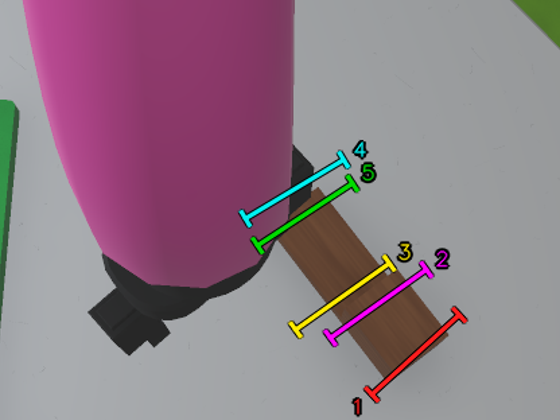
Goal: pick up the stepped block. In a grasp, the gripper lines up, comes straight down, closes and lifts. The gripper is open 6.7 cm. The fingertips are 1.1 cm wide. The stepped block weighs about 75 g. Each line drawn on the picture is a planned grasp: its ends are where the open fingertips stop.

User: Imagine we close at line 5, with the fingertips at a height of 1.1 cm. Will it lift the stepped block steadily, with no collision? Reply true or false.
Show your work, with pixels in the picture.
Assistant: Open fingertips: [257, 245] and [352, 183]
Way in: clear.
The fingers overlap it by 0.4 cm from their tips.
Width at the pads: 3.5 cm
Once gripped, the pads press on it head-on.
Weight: about 75 g
Center of mass: [372, 305], 6.7 cm horizontally from the middle of where it's gripped
The pads can hold that.
Answer: true
